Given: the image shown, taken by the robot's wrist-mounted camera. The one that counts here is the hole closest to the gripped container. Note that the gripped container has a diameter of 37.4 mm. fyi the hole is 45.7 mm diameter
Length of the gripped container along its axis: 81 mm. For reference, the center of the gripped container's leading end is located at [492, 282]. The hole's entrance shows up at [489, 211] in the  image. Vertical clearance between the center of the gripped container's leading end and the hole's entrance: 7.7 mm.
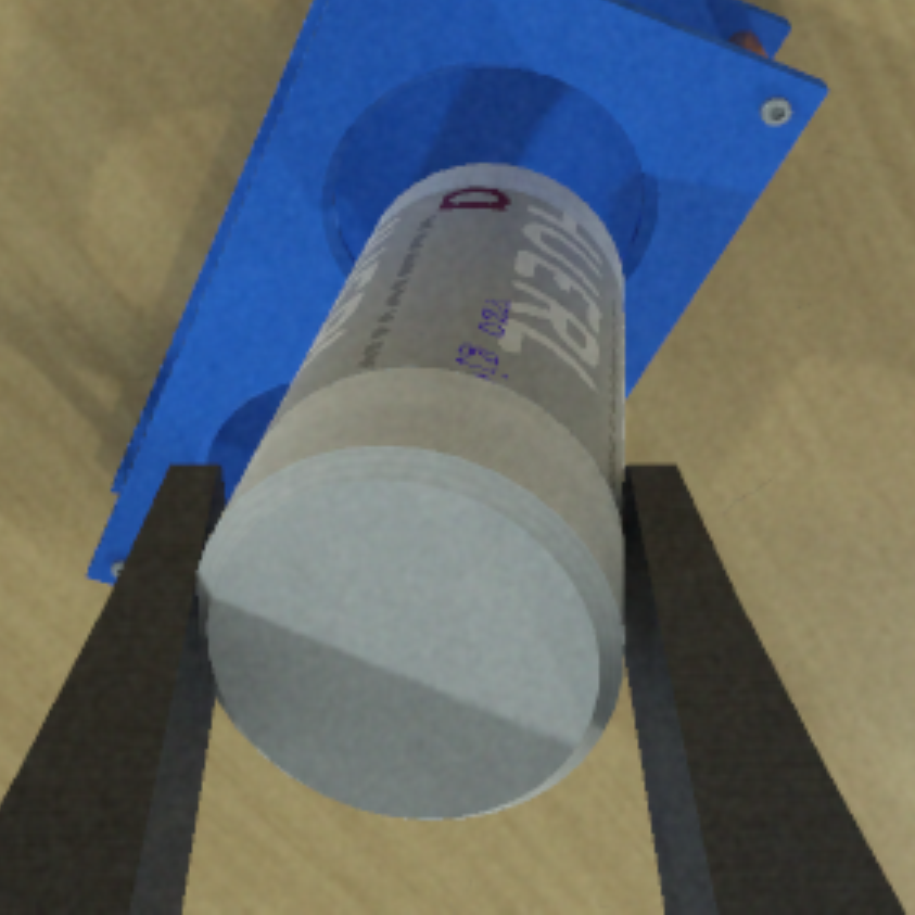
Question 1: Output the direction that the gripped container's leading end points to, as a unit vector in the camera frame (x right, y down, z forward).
[0.15, -0.28, 0.95]
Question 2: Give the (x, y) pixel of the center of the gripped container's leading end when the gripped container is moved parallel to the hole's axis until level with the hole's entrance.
[490, 252]
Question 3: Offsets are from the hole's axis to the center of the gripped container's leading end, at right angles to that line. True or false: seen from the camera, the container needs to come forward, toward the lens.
True
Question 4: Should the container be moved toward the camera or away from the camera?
toward the camera
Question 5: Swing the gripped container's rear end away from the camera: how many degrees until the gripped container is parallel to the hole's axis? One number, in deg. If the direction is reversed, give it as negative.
14
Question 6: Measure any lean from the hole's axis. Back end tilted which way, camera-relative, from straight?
Toward the camera.
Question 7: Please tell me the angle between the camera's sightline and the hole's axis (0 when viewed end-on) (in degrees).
33°
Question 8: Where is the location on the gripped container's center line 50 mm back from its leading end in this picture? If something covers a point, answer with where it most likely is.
[447, 464]
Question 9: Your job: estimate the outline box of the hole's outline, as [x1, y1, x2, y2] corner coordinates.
[333, 72, 645, 334]
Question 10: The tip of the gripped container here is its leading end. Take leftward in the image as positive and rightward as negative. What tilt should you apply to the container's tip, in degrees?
7°
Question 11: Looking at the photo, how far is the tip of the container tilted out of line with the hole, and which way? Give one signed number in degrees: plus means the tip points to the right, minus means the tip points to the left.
7°
